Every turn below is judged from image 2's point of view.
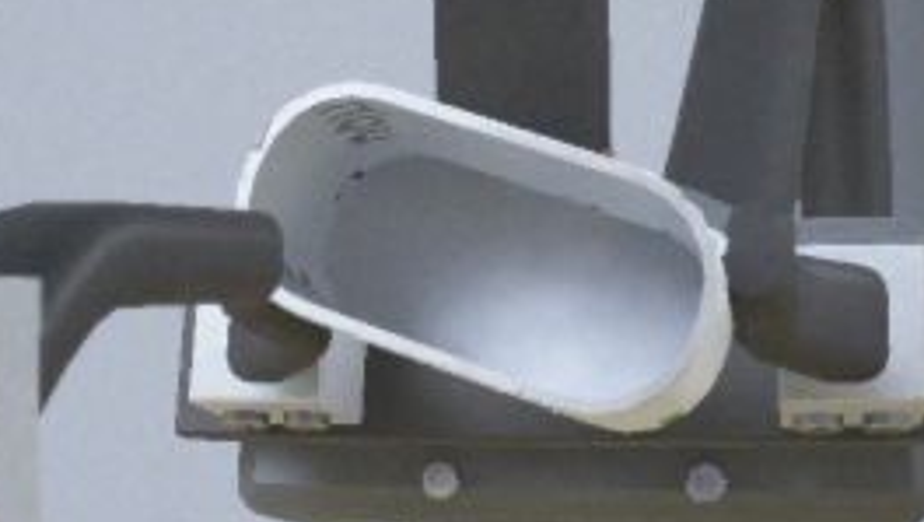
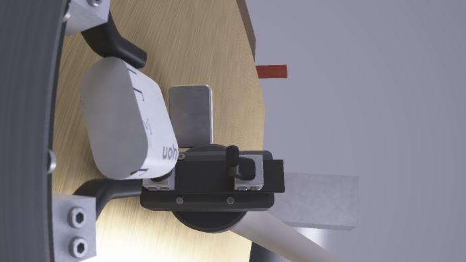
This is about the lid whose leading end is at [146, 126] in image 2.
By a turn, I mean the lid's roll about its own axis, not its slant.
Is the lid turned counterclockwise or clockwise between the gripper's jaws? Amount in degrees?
20 deg counterclockwise
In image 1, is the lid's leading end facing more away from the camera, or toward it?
toward
